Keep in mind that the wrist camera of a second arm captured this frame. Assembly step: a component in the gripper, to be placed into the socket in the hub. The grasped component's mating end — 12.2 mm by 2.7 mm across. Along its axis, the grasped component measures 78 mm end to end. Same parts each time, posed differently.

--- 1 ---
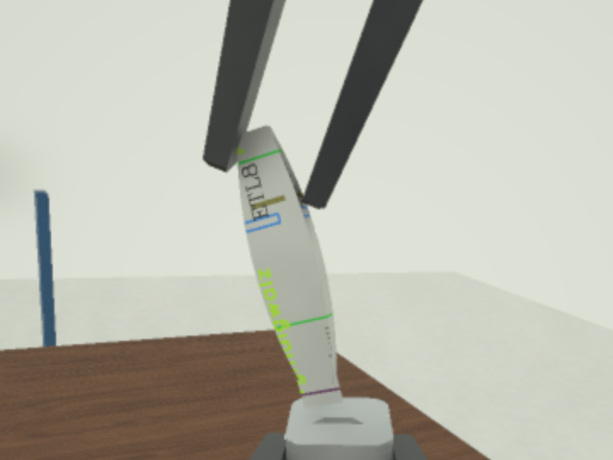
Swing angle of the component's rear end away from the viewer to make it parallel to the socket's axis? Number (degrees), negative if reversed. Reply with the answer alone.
-9
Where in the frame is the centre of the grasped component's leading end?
x=325, y=404
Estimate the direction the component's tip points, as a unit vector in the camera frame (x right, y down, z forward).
[0.24, 0.96, 0.16]

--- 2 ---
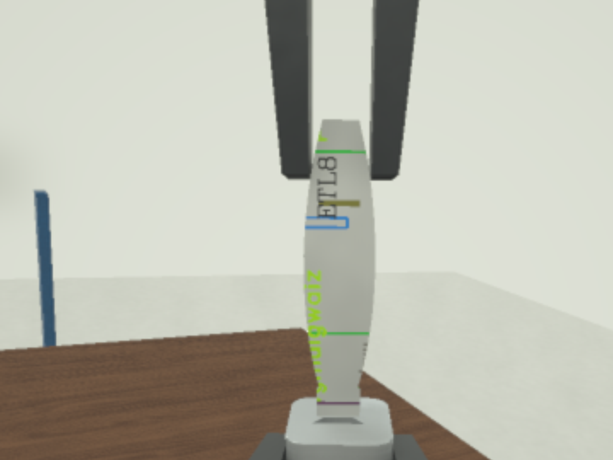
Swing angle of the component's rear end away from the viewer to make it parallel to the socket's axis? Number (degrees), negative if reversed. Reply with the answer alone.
0
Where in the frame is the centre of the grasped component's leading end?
x=338, y=414
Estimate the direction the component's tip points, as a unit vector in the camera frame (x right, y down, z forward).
[-0.01, 0.95, 0.31]

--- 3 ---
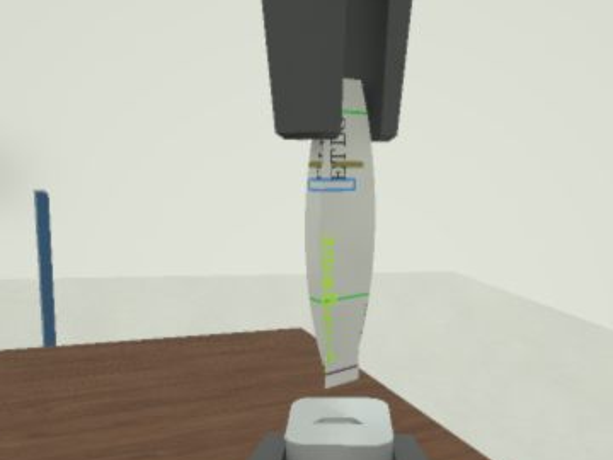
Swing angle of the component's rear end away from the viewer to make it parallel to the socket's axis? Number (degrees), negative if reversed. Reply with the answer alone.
0
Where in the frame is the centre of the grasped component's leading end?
x=338, y=382
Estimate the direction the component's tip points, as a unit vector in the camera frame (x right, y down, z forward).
[-0.01, 0.95, 0.32]

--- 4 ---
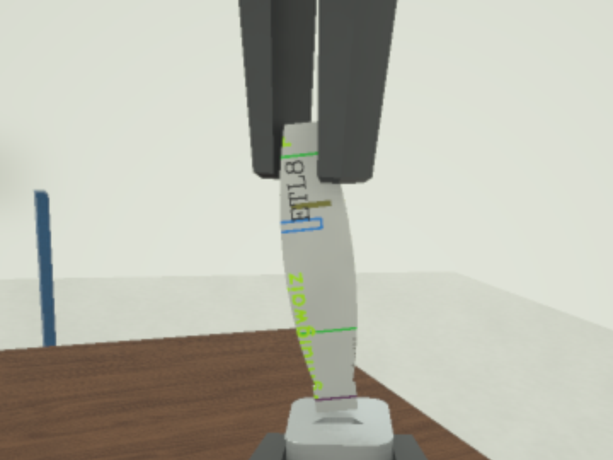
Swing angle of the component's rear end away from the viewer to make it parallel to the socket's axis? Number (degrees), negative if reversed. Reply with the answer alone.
2
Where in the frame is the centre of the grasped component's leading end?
x=337, y=409
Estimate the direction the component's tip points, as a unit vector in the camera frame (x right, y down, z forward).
[0.11, 0.93, 0.34]

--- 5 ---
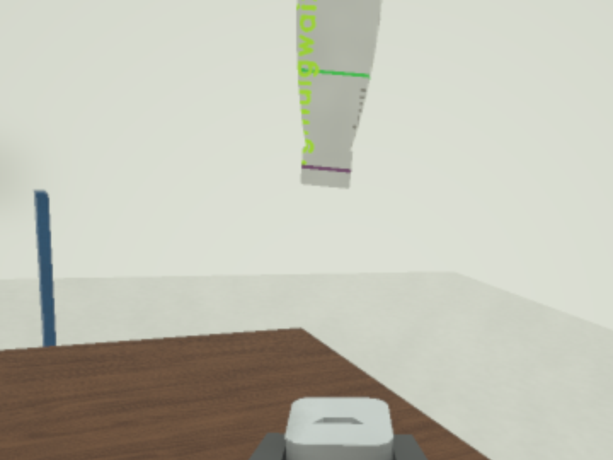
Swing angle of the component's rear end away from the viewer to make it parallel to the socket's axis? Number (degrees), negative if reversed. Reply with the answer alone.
0
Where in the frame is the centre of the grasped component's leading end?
x=325, y=186
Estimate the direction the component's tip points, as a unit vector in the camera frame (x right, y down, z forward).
[-0.09, 0.95, 0.31]

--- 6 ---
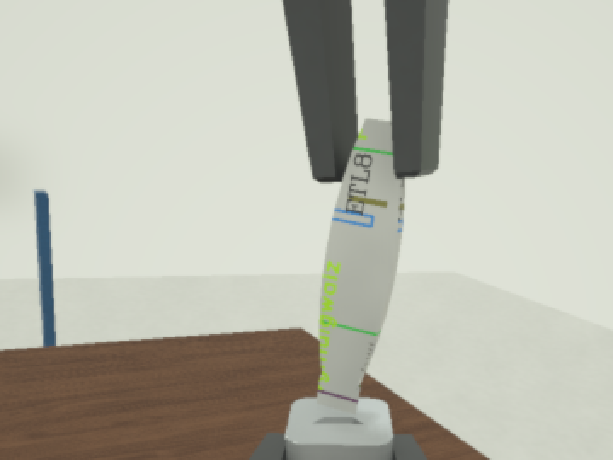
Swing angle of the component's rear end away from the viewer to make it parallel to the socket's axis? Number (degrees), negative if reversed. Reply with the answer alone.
0
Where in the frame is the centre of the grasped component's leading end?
x=337, y=407
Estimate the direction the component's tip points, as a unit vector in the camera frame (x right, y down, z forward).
[-0.15, 0.94, 0.32]

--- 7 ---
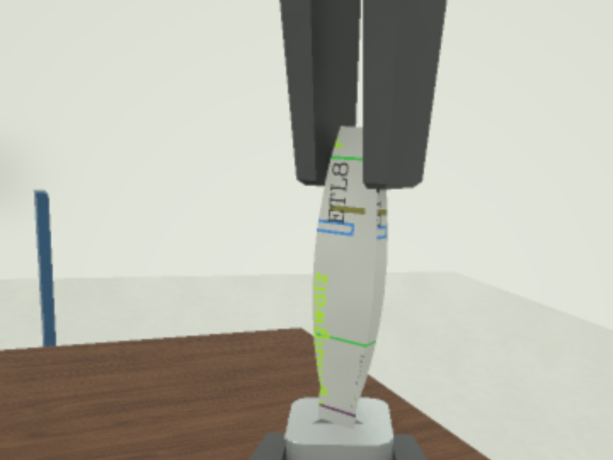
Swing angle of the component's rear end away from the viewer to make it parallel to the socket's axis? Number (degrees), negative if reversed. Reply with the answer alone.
-1
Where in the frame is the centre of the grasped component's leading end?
x=338, y=422
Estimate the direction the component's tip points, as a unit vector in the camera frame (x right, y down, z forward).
[-0.07, 0.95, 0.30]

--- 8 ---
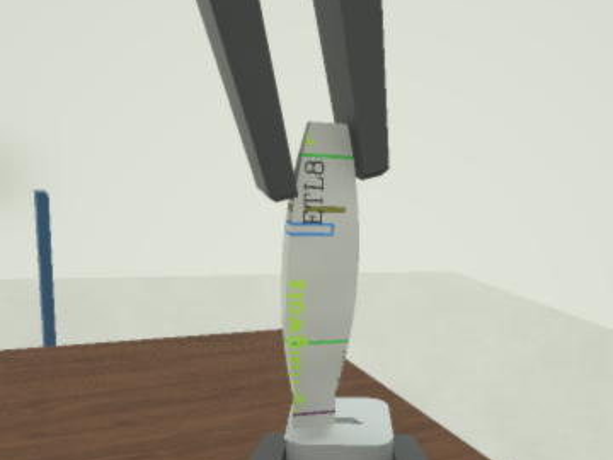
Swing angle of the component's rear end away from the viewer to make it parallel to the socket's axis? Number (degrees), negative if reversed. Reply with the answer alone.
1
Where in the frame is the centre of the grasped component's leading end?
x=311, y=424
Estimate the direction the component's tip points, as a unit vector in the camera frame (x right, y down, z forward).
[-0.06, 0.94, 0.33]
